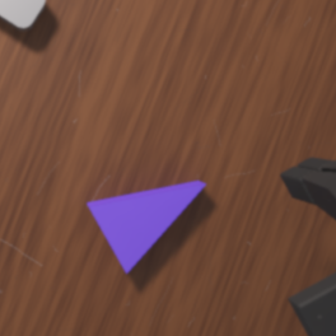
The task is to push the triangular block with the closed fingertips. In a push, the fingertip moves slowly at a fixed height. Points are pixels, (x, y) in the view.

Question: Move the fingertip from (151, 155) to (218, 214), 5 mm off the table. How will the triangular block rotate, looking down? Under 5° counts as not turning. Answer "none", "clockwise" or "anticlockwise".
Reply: clockwise
